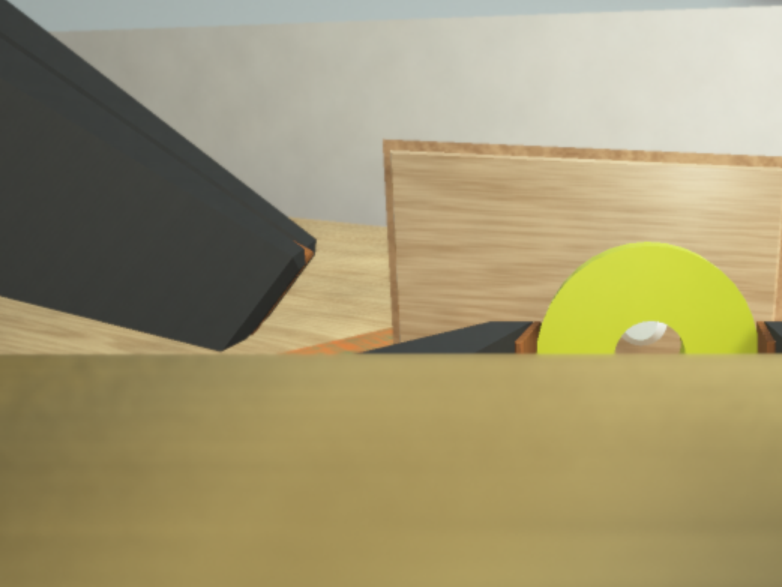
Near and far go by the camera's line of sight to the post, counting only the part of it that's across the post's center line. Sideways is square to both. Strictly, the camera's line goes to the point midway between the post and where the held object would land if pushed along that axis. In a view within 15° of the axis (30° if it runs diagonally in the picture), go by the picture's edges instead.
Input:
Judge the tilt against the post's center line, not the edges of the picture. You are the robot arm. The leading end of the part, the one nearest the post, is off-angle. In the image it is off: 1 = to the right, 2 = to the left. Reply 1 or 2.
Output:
2
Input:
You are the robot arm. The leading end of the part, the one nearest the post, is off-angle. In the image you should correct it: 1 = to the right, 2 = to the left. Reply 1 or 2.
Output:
1
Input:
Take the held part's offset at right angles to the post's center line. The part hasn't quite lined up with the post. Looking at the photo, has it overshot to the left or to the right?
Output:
It has overshot to the right.
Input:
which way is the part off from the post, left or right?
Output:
right
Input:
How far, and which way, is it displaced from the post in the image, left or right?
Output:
3.3 mm right
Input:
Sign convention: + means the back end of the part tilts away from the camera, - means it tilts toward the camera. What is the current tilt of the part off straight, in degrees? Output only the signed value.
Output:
-6
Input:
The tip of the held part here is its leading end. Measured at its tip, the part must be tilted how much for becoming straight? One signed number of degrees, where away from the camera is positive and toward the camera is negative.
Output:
-6°
